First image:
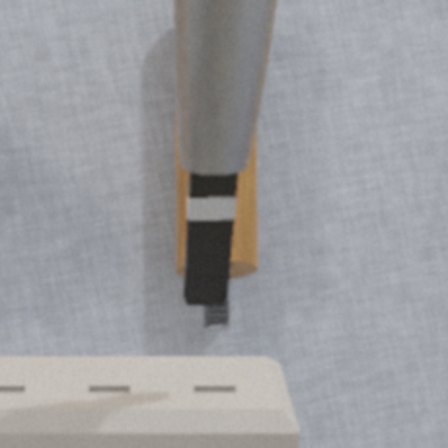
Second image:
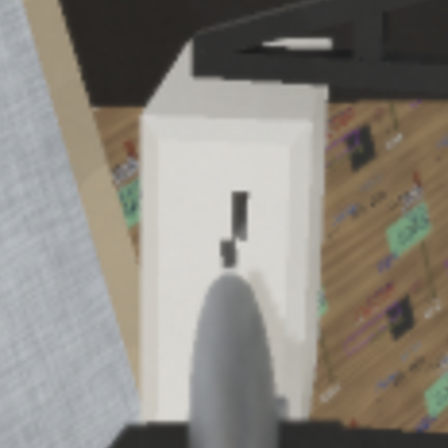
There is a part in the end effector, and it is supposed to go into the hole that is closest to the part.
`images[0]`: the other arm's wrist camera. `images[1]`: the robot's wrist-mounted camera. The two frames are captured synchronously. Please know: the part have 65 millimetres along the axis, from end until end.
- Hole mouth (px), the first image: [215, 388]
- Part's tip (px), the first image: [204, 302]
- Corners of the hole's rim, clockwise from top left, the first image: [193, 385], [235, 385], [237, 392], [194, 392]
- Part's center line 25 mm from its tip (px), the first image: [220, 70]
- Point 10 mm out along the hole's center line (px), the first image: [220, 312]
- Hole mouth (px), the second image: [239, 215]
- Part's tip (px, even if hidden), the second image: [228, 262]
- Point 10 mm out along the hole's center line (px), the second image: [231, 240]
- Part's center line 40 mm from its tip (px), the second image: [232, 404]
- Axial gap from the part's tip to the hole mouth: 0.0111 m
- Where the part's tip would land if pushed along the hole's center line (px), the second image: [237, 233]
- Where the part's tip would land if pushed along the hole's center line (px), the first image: [199, 388]
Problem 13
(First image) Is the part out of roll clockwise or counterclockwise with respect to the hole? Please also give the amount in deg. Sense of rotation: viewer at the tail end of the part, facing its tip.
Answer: Counterclockwise, 2°
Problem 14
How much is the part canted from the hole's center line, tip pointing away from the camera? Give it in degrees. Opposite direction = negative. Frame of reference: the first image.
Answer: 5
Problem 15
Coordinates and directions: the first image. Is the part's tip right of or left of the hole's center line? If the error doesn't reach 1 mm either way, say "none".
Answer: Left
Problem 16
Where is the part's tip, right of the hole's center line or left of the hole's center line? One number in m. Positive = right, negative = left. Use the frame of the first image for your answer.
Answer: -0.0019
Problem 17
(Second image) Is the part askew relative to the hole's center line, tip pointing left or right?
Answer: Left
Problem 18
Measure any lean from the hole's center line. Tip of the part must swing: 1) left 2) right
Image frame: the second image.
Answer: 2
